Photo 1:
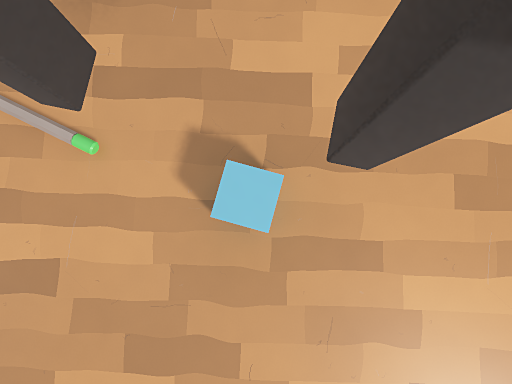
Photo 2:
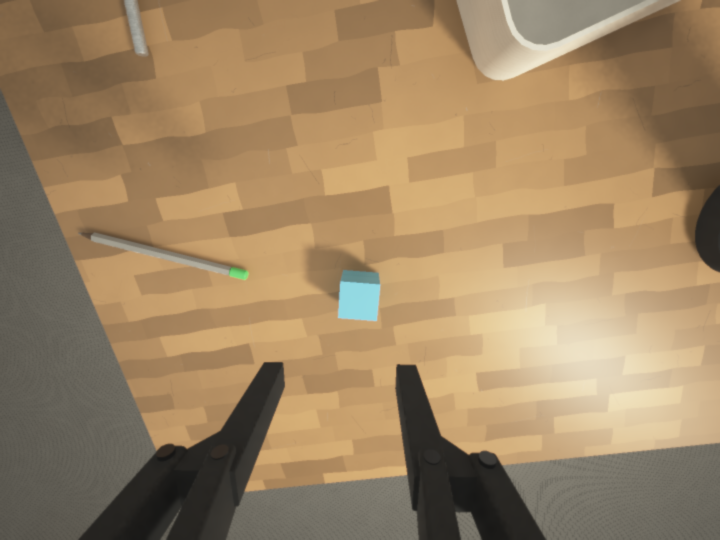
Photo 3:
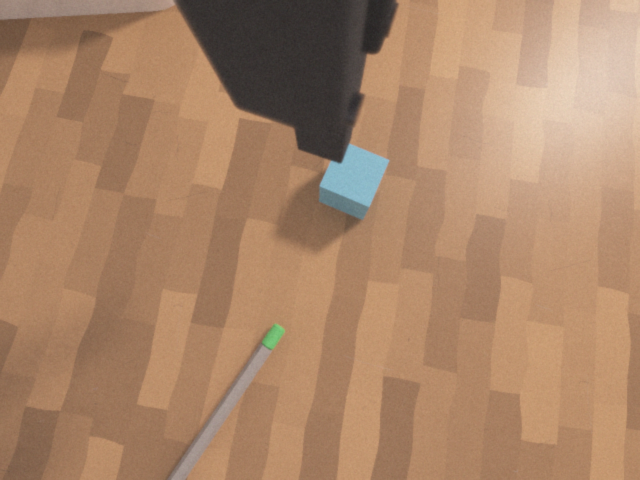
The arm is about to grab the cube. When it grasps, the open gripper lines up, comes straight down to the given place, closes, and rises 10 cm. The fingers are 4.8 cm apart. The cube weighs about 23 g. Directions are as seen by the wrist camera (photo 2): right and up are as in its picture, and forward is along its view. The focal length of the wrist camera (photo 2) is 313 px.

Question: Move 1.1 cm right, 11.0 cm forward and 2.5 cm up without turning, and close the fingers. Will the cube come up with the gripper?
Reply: Yes.
